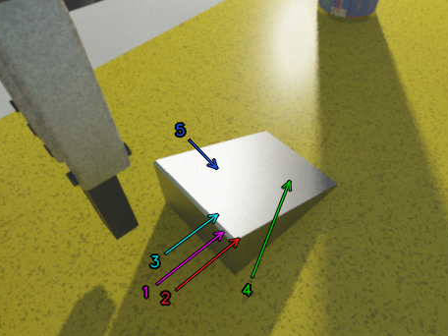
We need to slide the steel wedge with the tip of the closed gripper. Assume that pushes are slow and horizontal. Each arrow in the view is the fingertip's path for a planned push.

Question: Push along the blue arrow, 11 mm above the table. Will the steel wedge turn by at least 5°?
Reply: No.
